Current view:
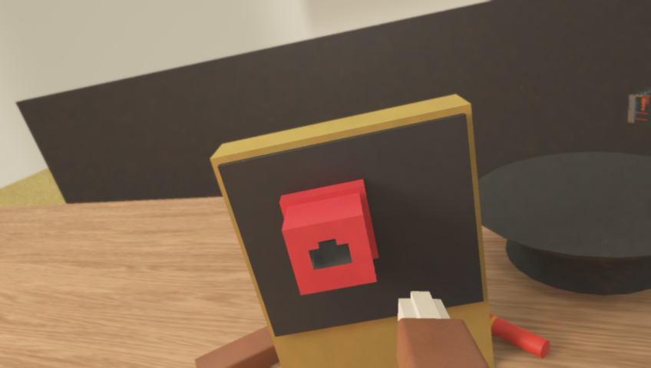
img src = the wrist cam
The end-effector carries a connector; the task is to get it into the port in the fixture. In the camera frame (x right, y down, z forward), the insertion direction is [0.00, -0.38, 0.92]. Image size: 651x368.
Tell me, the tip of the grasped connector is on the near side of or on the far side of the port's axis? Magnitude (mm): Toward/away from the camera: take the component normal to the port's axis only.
far side, 14.3 mm
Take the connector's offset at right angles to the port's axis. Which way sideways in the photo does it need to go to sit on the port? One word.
left
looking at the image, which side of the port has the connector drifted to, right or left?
right
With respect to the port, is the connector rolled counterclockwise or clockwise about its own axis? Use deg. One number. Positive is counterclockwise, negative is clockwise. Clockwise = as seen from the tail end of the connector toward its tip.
-12
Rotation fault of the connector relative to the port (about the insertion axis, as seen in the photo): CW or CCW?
CW
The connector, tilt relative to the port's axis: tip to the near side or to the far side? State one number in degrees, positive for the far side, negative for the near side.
11
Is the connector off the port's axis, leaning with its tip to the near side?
no
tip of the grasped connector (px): (418, 309)
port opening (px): (330, 256)
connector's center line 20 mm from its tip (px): (434, 350)
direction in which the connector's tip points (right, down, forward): [0.04, -0.19, 0.98]
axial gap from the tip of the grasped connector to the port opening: 11.3 mm
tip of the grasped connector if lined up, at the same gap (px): (330, 279)
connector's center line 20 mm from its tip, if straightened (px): (435, 364)
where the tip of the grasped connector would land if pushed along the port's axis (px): (411, 285)
